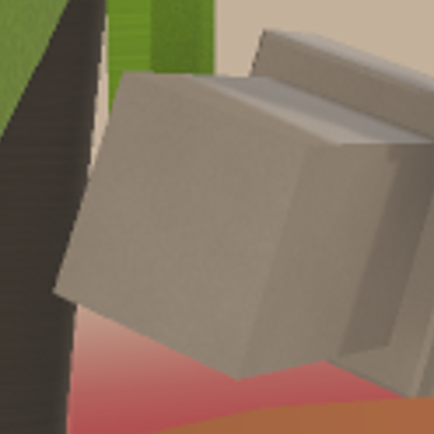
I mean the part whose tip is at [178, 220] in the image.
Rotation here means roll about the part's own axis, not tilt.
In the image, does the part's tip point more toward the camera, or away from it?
toward

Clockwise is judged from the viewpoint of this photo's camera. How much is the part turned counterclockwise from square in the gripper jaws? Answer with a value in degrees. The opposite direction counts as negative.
-20

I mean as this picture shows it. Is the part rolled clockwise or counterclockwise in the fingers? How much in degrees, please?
clockwise, 20°

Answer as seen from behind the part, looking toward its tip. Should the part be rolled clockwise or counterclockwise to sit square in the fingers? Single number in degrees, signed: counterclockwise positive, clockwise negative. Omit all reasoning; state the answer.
-20

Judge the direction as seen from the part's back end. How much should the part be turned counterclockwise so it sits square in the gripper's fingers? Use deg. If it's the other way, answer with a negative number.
-20
